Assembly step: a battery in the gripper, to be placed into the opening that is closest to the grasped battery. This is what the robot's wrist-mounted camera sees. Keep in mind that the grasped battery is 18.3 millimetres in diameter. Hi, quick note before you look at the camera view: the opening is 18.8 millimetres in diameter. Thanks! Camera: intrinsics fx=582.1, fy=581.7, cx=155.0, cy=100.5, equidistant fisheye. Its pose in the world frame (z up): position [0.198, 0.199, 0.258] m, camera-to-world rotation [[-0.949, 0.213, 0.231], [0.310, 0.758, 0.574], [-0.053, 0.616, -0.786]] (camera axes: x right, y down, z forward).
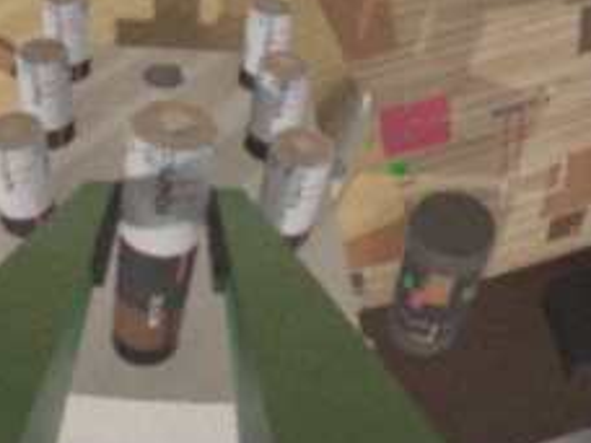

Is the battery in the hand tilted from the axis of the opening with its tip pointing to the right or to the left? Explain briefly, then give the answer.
Tip at (146, 324)
50 mm back along its center line: (167, 183)
If it were straight, that would be at (150, 200)
The difference has a component of 16.0 px to the right
At about 4.88 px/mm, that's 16.0 / 4.88 = 3.3 mm
Its rear end leans asin(3.3 / 50) = 4° that way, so its tip points to the left
=> Left
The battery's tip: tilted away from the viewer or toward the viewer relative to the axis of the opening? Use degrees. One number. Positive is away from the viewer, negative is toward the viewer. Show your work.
If it were straight, the battery would be seen about 30° from end-on
It's seen about 36° from end-on
Its rear end leans 36 - 30 = 6° away from the viewer, so its tip points toward the viewer
=> -6
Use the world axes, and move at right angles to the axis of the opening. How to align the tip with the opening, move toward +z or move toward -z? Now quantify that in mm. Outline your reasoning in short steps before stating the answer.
Move to the right ≈ -0.2 mm, along [-0.94, 0.34, -0.04]
Move away from the viewer ≈ -0.8 mm, along [0.03, -0.01, -1.00]
z: -0.2 × -0.04 + -0.8 × -1.0 = 0.8 mm
=> +z, 0.8 mm
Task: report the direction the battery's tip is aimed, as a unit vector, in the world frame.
[0.39, 0.91, 0.11]
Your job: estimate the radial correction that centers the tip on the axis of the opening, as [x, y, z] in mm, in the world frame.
[0.2, -0.1, 0.8]
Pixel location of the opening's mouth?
(145, 336)
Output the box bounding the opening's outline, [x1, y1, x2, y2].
[110, 308, 179, 366]
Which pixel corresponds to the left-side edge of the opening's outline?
(110, 335)
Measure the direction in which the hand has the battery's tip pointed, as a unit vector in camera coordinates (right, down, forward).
[-0.10, 0.84, 0.53]
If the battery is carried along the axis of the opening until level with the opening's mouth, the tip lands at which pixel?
(146, 334)
